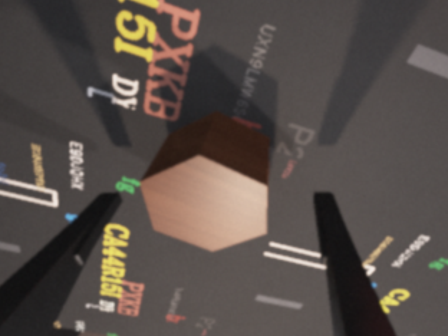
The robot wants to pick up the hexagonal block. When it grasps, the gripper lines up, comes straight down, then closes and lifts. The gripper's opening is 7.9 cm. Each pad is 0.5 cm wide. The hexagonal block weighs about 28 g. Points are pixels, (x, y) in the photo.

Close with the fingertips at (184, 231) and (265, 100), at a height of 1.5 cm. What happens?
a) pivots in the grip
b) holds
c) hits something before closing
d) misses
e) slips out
b
